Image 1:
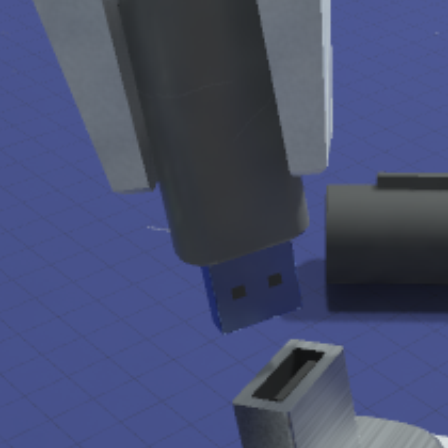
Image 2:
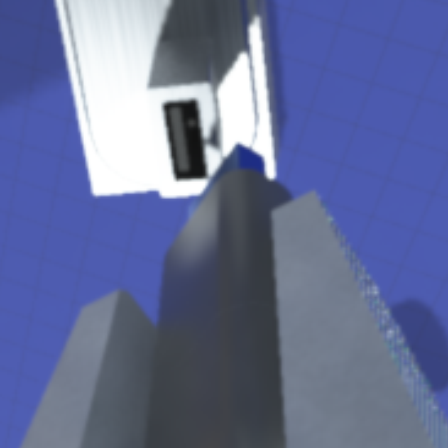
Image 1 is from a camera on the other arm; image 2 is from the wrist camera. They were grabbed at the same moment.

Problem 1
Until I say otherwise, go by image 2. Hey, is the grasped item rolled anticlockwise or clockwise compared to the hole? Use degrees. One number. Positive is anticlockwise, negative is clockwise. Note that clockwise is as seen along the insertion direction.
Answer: -39
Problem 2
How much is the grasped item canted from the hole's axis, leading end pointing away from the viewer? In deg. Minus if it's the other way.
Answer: 0
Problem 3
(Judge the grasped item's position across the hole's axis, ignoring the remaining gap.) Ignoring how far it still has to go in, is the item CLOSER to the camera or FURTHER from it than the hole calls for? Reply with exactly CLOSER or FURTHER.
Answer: FURTHER
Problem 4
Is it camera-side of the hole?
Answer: No.
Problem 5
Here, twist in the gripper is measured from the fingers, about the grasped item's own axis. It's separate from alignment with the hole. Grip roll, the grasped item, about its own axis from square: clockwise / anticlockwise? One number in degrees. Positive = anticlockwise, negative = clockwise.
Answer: 27
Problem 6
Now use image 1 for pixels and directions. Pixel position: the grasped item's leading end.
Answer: (258, 315)
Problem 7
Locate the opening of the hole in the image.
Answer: (289, 374)
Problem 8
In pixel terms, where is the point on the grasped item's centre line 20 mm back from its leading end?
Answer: (232, 185)
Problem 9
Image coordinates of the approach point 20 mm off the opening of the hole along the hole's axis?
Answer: (263, 246)
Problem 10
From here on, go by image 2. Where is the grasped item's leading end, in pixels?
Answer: (226, 181)
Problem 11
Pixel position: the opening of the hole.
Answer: (185, 141)
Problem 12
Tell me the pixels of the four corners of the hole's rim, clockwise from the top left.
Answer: (160, 101), (198, 97), (209, 179), (173, 183)
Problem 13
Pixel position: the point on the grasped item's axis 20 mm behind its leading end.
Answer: (228, 275)
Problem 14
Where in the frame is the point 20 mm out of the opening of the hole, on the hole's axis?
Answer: (179, 220)
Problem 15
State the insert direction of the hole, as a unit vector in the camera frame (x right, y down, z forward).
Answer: [0.03, -0.38, 0.92]
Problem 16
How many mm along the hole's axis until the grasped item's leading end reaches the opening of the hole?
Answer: 7 mm
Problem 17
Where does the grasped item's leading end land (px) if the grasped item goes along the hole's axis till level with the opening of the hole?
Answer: (226, 156)
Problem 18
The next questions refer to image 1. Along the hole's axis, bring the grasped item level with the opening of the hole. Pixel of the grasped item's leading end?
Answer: (267, 357)
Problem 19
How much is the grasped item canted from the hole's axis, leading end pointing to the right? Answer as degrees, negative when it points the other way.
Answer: 0
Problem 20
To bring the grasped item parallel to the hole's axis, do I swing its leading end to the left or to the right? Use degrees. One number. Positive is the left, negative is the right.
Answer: 0
